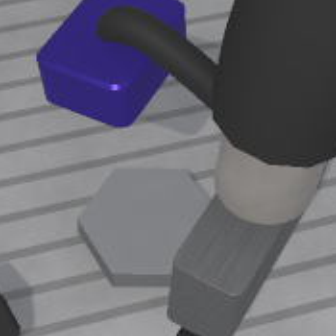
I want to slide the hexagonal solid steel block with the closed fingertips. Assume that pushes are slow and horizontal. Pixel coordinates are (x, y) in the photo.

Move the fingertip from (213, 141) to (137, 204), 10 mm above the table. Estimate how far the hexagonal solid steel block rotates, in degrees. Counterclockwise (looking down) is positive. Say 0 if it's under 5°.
19
